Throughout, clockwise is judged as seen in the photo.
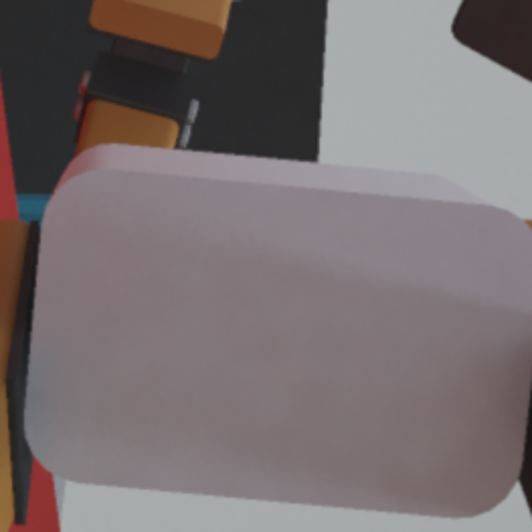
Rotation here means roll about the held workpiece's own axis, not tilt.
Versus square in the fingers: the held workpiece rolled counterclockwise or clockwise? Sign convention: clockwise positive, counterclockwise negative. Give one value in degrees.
5.5
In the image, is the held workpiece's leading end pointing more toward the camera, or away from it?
away
